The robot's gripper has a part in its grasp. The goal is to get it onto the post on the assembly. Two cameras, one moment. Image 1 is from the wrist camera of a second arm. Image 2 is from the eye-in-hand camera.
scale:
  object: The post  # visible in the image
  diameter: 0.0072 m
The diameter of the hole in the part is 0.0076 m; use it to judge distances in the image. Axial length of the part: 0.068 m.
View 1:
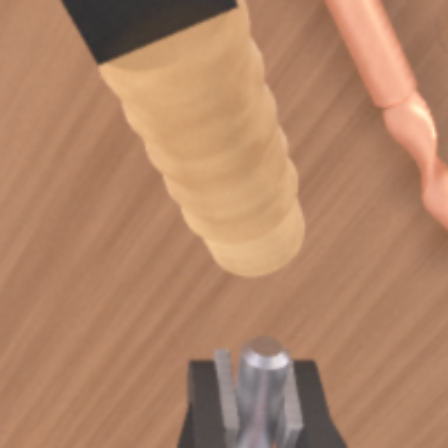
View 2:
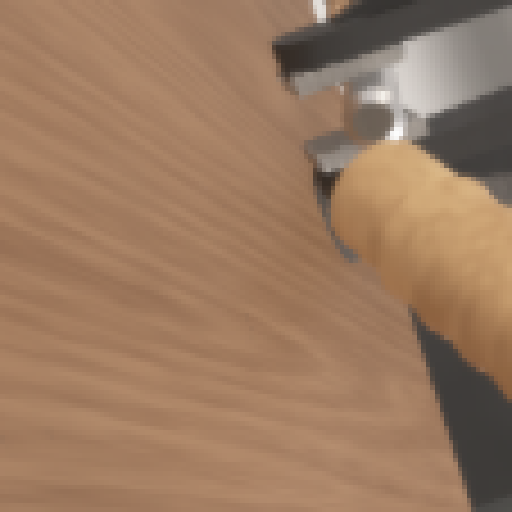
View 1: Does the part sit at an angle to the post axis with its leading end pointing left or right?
Right

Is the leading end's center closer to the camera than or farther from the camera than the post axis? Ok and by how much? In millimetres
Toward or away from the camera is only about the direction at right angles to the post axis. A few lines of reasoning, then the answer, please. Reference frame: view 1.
View 1: leading end at (256, 234), post at (266, 346)
View 2: leading end at (380, 194), post at (374, 121)
Let g be the gap along the axis, d the offset away from view 1's camera, and s the offset to the right in view 1
s ≈ -3.6 mm
In view 1 it looks 14.3 mm out along the axis: 0.77 g + 0.64 d + 0.01 s = 14.3
In view 2 it looks -0.4 mm across the axis (right is positive): -1.0 d + 0.07 s = -0.4
Solving: g = 18.5 mm, d = 0.1 mm
=> Farther, 0.1 mm

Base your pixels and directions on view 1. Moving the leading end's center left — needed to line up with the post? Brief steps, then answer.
Leading end at (256, 234), post at (266, 346)
Gap along the axis ≈ 18.7 mm
Pushed straight on, it lands at (241, 341)
Its miss has a component of 25.0 px left
Scale that way ≈ 6.97 px/mm
Offset = 25.0 / 6.97 = 3.6 mm
=> No

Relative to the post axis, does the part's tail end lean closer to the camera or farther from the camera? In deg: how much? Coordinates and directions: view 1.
Closer, 30°

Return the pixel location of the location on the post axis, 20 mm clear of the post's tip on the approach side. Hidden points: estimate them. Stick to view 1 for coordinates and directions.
(285, 229)

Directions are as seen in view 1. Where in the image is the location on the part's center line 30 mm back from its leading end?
(193, 88)

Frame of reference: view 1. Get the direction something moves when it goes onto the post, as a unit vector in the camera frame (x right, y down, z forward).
[0.00, 0.80, 0.60]

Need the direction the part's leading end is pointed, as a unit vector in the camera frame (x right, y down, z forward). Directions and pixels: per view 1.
[0.37, 0.42, 0.83]

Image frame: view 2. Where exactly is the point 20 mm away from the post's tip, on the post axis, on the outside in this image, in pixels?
(379, 163)

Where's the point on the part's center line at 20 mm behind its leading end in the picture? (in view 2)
(491, 284)

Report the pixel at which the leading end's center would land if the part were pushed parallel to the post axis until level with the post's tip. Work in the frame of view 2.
(375, 152)

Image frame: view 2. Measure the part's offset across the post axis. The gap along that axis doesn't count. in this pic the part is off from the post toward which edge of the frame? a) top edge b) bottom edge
b
